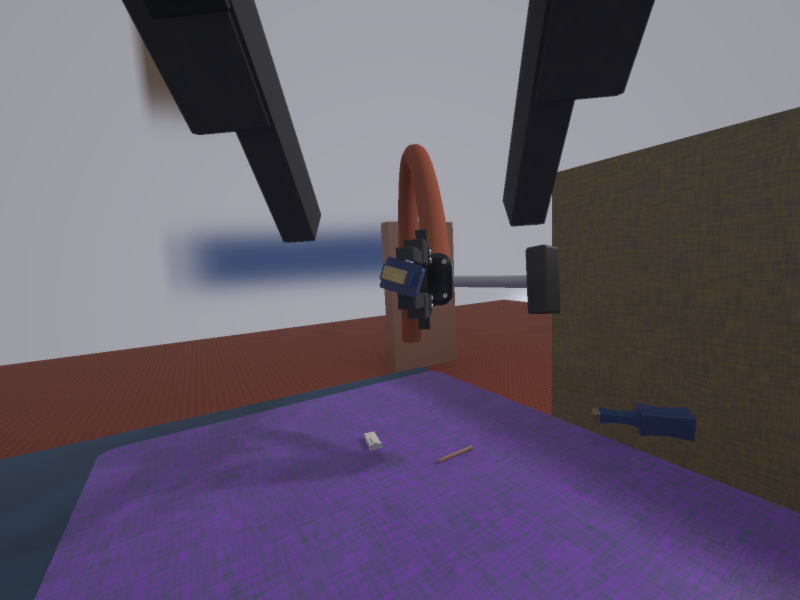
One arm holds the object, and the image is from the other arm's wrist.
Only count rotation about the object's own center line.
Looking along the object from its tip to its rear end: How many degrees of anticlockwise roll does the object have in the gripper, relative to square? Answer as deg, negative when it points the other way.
-19
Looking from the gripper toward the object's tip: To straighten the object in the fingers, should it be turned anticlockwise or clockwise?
clockwise
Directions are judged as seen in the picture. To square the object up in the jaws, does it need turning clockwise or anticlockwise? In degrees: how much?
19° anticlockwise
